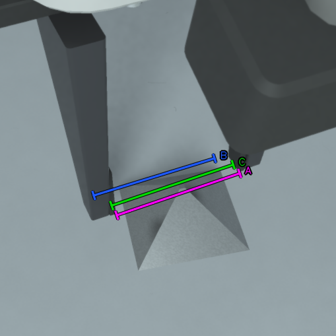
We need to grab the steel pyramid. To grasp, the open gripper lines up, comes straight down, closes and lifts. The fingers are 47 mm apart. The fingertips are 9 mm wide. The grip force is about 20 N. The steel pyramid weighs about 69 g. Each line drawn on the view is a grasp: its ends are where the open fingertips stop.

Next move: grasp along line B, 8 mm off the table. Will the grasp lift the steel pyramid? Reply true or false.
false
